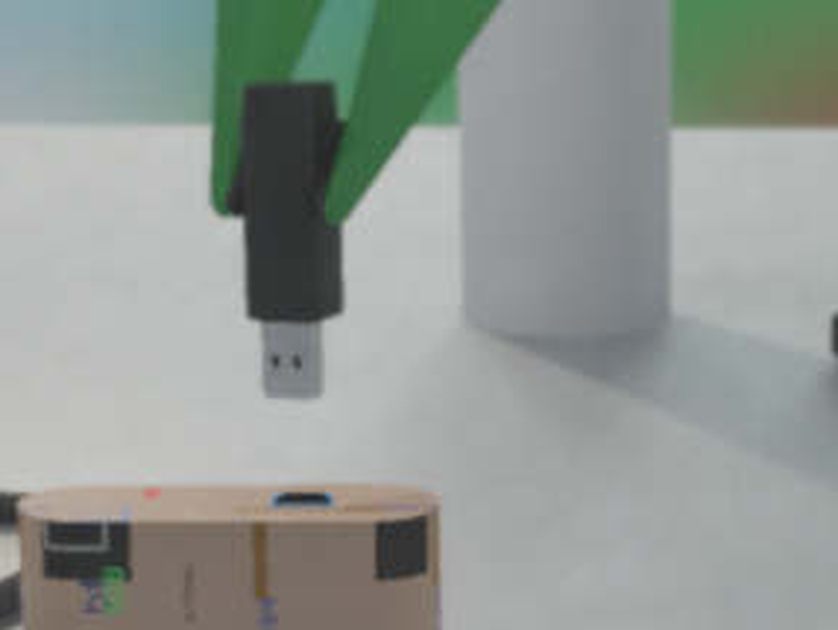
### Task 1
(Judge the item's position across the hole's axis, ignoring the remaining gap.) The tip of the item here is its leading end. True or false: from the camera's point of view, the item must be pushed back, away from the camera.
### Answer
True
